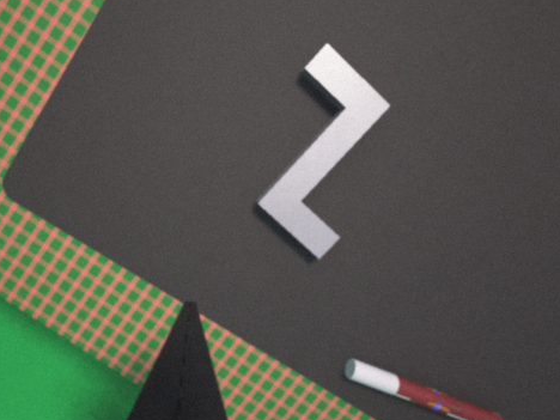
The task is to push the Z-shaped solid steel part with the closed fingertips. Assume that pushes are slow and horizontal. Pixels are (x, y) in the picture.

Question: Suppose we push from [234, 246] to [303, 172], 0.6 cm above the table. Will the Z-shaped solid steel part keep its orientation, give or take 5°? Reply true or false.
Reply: true
